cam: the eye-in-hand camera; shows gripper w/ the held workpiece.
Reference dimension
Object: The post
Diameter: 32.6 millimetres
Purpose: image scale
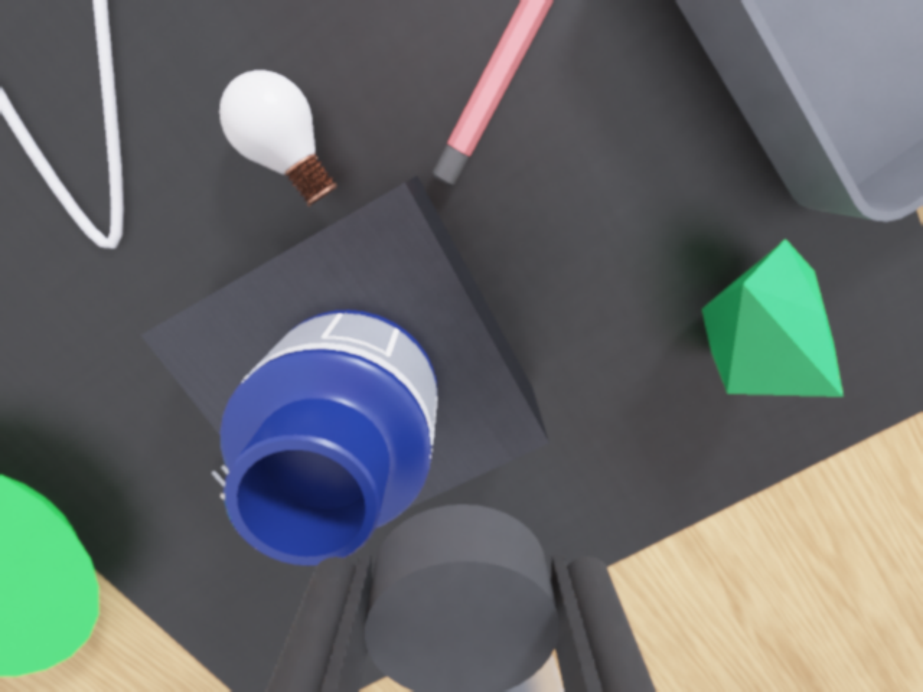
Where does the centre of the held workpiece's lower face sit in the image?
[460, 572]

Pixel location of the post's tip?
[301, 505]

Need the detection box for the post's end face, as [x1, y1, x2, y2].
[225, 440, 376, 564]

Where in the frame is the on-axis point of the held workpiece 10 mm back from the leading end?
[461, 612]

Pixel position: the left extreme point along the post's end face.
[225, 491]

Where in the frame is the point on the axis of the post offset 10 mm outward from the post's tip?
[286, 537]

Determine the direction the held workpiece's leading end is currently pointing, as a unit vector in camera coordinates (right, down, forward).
[-0.03, -0.39, 0.92]

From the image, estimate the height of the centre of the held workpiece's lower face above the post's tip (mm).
3

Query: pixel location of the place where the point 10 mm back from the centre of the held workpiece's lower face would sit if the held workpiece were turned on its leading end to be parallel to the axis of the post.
[460, 610]

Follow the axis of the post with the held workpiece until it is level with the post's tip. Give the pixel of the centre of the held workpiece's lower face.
[460, 562]

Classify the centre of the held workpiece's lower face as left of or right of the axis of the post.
right

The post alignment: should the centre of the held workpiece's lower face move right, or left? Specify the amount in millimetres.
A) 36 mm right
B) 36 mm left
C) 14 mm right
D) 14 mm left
B

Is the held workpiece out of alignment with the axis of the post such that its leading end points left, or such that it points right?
left

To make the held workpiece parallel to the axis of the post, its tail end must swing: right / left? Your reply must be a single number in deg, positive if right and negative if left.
-2

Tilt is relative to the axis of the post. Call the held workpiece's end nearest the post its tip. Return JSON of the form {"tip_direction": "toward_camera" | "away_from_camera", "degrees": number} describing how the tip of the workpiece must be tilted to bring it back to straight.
{"tip_direction": "away_from_camera", "degrees": 3}

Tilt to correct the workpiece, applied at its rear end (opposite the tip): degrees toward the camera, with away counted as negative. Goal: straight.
3°

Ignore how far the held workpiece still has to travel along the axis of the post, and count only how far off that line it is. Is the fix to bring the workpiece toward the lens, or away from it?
Toward the lens, 8 mm.

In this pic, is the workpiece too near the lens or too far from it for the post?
Too far

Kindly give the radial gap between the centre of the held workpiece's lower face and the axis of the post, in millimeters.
36
